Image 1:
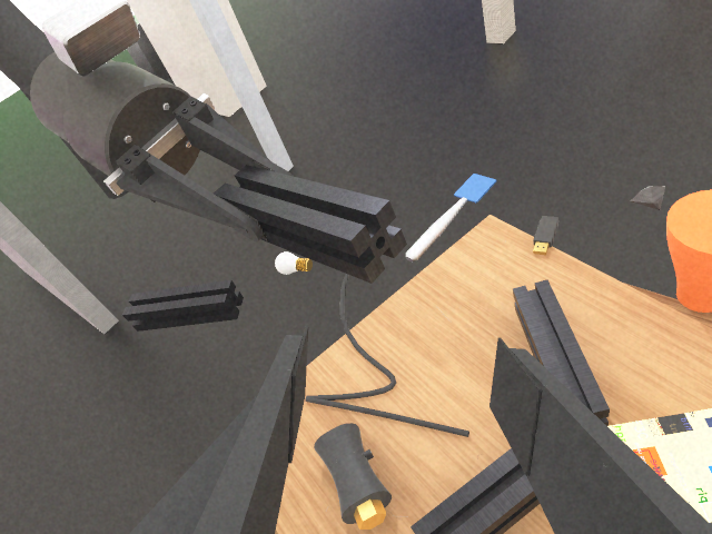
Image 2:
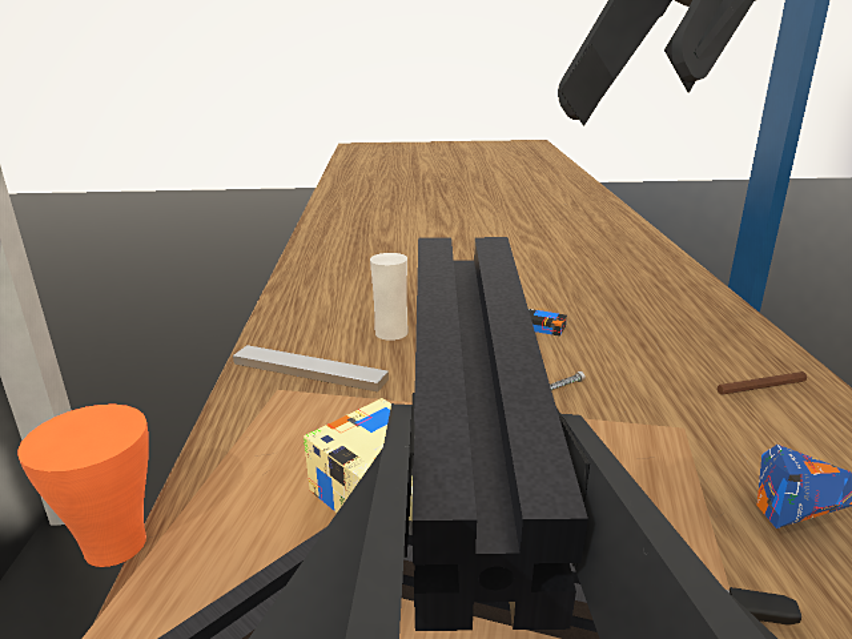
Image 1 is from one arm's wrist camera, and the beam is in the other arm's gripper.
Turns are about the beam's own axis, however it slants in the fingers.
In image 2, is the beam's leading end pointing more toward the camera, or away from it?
away
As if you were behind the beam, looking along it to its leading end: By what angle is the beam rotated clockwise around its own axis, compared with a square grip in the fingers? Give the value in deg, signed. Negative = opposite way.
-4
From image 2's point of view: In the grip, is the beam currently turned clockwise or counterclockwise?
counterclockwise
